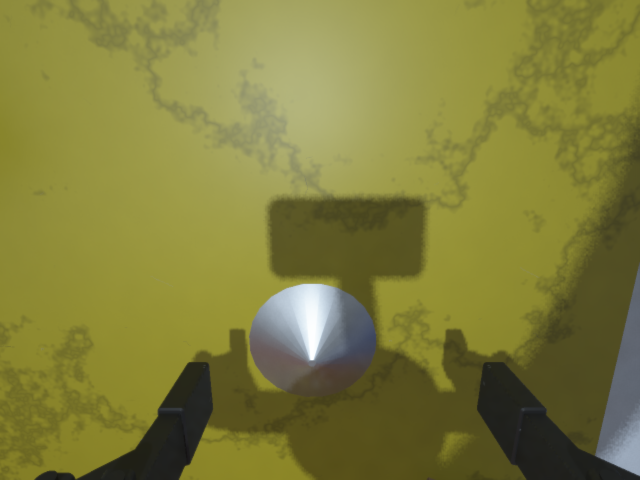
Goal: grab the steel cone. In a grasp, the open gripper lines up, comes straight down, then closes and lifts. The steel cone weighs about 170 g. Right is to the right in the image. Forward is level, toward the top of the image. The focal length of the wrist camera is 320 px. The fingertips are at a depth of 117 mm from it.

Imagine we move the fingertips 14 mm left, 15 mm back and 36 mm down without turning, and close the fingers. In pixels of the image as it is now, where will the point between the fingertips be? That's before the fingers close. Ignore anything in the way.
(310, 361)

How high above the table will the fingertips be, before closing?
14 mm

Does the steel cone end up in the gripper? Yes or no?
No

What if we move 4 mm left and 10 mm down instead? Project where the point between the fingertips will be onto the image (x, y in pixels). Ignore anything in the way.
(334, 369)

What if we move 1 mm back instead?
(345, 388)

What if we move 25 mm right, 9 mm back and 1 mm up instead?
(412, 408)

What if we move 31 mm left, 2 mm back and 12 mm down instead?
(265, 371)
